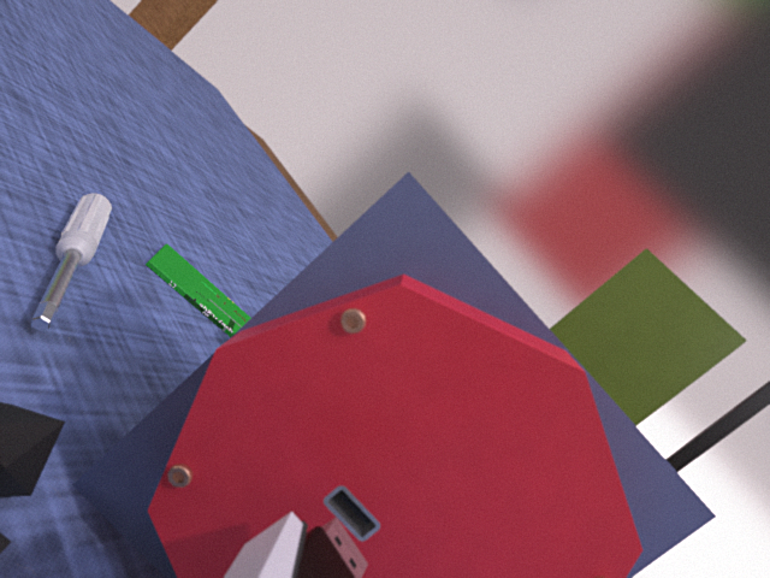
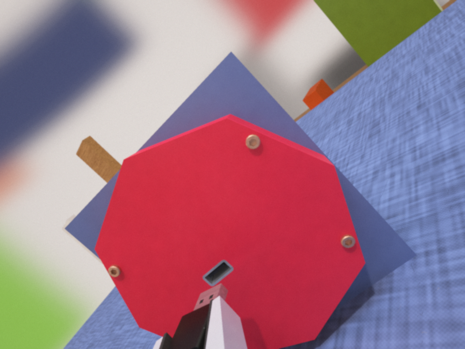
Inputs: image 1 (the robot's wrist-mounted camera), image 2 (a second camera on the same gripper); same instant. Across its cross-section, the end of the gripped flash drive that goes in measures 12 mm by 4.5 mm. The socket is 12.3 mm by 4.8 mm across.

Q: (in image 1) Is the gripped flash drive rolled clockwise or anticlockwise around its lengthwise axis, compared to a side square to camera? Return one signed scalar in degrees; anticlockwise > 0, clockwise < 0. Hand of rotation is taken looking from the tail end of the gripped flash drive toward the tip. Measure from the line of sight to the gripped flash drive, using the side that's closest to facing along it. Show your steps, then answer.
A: Across its tip, its midline runs from (328, 521) to (360, 569)
Square to the camera, that would run from (322, 528) to (367, 562)
So it's rolled about 22° clockwise
Answer: -22

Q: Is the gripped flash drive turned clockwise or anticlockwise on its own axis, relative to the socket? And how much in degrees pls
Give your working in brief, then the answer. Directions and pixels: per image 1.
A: Across its tip, its midline runs from (328, 521) to (360, 569)
Matched to the socket, that would run from (327, 523) to (362, 568)
So it's rolled about 5° clockwise
Answer: Clockwise, 5°

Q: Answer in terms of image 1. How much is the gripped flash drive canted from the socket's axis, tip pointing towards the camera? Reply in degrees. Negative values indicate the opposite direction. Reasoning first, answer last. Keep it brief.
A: Tip at (344, 545)
10 mm back along its center line: (330, 567)
If it were straight, that would be at (337, 575)
The difference has a component of 5.6 px nearer to the camera
At about 4.53 px/mm, that's 5.6 / 4.53 = 1.2 mm
Its tail end leans asin(1.2 / 10) = 7° that way, so its tip points further from the camera
Answer: -7
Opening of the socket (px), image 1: (351, 513)
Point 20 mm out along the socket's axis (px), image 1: (339, 567)
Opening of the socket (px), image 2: (217, 273)
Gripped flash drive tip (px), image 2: (214, 291)
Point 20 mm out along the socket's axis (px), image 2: (211, 304)
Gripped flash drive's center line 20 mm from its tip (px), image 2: (198, 336)
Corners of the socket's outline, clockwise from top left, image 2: (204, 277), (223, 261), (231, 268), (212, 284)
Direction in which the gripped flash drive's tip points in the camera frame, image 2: [0.22, -0.41, 0.88]
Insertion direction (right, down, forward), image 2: [0.07, -0.28, 0.96]
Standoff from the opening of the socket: 12.5 mm
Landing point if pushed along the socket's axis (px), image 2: (217, 273)
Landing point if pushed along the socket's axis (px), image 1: (351, 513)

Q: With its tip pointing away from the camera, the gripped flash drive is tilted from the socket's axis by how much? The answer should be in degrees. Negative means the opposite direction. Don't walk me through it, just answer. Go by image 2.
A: -10

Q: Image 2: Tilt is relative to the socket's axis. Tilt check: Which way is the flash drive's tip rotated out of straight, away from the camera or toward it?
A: The tip is rotated 10° toward the camera.

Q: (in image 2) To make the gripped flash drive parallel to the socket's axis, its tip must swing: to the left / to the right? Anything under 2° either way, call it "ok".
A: Left

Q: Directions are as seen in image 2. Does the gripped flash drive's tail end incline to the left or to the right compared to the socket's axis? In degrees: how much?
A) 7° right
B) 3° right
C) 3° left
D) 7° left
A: D
